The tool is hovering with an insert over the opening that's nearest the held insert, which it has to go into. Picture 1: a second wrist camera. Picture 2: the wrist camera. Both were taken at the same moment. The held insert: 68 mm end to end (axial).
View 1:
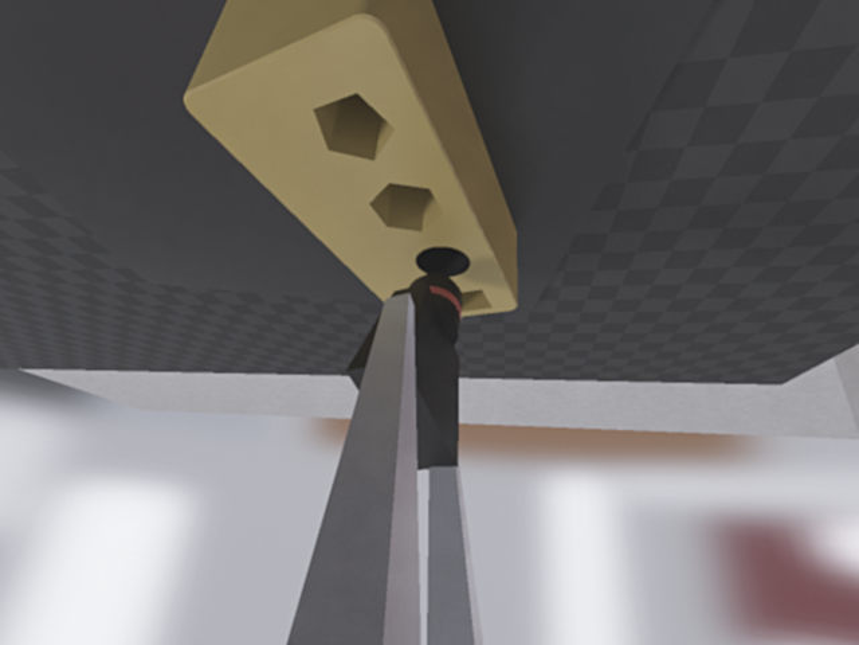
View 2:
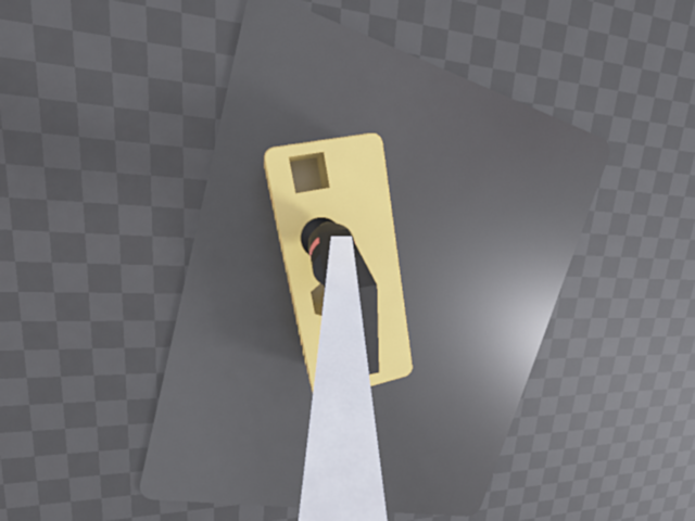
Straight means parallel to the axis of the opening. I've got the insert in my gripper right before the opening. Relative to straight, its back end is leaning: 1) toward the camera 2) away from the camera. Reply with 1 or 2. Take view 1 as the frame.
1
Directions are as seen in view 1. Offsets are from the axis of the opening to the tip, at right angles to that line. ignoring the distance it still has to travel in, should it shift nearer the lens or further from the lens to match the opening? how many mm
nearer the lens, 3.6 mm
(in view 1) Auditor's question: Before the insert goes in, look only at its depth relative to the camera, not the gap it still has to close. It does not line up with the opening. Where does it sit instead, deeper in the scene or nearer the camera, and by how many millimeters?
Deeper in the scene, 3.6 mm
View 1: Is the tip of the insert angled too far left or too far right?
Too far right
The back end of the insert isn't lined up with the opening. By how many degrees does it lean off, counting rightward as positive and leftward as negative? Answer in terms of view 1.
-4.6°
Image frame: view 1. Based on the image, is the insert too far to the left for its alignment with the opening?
Yes
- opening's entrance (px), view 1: (442, 262)
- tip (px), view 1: (437, 286)
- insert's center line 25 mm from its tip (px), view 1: (428, 325)
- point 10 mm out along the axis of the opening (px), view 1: (441, 284)
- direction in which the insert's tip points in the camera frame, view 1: [0.15, -0.63, 0.76]
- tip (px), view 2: (328, 233)
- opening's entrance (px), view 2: (321, 238)
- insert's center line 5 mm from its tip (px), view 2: (330, 239)
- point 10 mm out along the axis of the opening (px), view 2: (324, 240)
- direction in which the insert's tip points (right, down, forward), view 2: [-0.17, -0.60, 0.78]
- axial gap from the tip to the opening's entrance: 8.8 mm
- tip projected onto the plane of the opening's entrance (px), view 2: (325, 232)
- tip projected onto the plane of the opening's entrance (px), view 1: (438, 267)
